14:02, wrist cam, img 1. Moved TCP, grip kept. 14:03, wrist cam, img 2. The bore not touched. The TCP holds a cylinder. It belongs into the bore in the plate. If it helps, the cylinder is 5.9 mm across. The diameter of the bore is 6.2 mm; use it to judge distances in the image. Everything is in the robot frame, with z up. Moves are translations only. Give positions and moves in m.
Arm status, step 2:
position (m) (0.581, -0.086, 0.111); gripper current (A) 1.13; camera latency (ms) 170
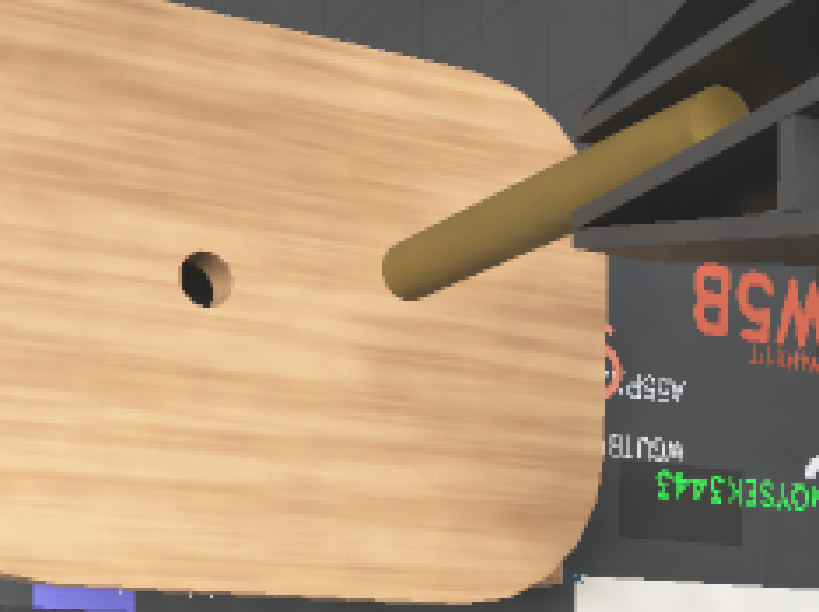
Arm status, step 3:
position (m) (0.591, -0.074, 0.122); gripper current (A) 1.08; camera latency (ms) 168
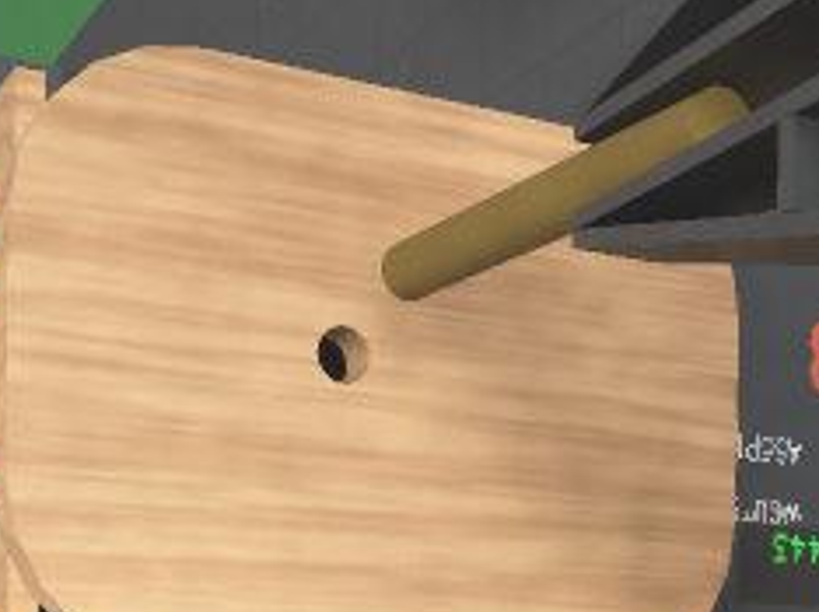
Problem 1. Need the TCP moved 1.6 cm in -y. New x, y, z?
(0.591, -0.090, 0.122)
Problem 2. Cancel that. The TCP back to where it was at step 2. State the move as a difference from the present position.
(-0.010, -0.012, -0.011)
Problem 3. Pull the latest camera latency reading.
168 ms
